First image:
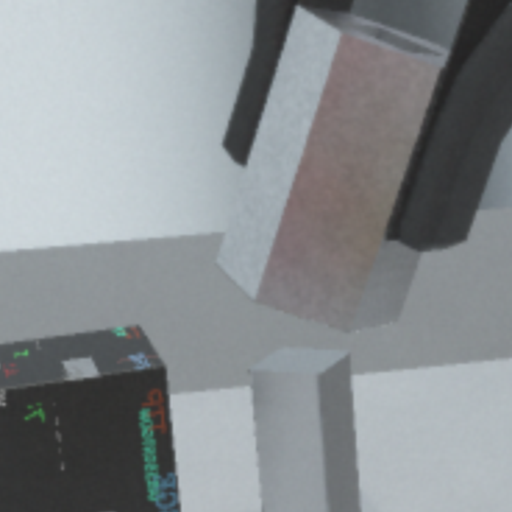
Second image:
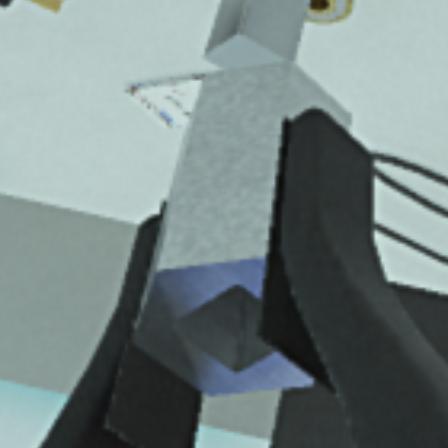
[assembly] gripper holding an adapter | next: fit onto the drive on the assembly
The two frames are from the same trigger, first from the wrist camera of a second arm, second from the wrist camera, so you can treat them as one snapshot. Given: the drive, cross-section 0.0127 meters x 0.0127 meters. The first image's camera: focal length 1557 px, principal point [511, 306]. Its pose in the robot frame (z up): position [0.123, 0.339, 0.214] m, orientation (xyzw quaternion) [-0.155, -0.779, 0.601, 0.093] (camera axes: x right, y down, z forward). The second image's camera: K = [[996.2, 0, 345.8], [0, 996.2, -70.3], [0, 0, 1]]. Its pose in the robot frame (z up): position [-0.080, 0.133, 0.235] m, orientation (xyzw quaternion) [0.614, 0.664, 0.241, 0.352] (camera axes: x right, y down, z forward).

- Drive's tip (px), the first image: [300, 360]
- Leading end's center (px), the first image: [307, 294]
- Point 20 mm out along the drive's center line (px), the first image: [290, 239]
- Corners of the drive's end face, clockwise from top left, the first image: [247, 369], [282, 347], [351, 351], [319, 374]
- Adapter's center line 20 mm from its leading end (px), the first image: [346, 175]
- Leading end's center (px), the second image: [266, 125]
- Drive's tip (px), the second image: [248, 61]
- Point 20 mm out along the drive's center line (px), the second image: [220, 160]
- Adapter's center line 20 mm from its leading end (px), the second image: [254, 210]
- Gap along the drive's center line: 12 mm
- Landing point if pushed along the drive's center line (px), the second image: [281, 64]
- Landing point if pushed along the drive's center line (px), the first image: [312, 370]

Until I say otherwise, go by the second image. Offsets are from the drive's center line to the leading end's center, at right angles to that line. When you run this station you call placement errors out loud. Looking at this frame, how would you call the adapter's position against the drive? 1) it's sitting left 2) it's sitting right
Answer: 2

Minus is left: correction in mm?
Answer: -6 mm

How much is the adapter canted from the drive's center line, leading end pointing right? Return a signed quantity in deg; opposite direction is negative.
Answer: -4

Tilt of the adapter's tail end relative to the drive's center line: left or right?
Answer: Right

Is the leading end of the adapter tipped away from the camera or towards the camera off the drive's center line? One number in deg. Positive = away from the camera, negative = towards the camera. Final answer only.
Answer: 22

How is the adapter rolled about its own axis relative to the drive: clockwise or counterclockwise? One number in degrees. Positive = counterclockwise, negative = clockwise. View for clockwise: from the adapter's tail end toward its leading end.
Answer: -8

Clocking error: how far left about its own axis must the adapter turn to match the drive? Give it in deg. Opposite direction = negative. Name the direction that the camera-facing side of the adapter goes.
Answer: 8

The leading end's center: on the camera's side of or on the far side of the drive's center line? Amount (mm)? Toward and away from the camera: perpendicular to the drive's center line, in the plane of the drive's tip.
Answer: 2 mm to the camera's side

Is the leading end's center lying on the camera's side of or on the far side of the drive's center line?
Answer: Camera's side

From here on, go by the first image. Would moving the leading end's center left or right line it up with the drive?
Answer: Left

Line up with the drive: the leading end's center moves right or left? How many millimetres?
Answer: 2 mm left

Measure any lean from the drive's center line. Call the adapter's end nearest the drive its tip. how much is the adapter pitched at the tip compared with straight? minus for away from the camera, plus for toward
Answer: -4°
